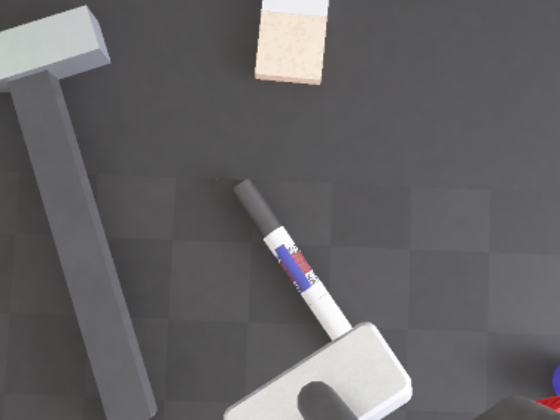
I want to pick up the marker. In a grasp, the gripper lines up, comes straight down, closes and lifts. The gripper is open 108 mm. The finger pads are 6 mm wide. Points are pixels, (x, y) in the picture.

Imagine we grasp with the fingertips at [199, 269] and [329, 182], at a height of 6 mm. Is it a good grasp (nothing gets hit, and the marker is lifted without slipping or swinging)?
Yes.
